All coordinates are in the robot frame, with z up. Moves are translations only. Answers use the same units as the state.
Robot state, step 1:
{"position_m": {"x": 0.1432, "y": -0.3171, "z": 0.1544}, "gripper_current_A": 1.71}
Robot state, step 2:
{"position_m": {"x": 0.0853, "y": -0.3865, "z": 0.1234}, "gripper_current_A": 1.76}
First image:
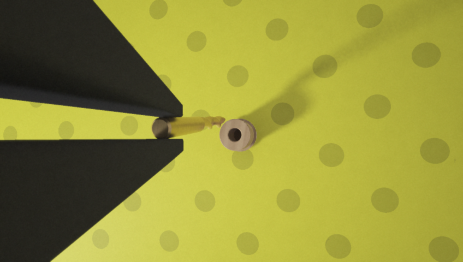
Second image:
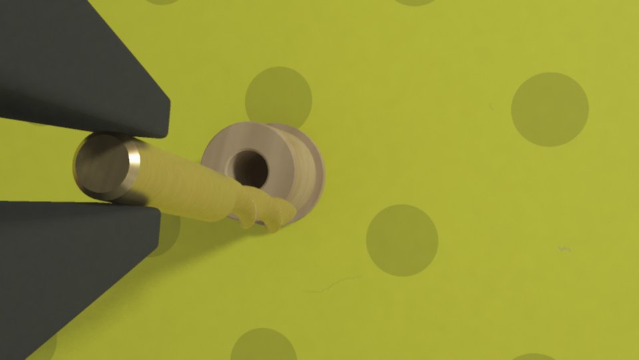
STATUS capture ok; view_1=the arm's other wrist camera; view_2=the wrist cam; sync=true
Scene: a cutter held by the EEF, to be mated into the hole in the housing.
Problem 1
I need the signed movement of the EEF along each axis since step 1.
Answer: {"x": -0.0579, "y": -0.0694, "z": -0.0310}
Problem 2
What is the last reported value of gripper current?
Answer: 1.76 A
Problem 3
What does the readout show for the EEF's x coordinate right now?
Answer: 0.0853 m
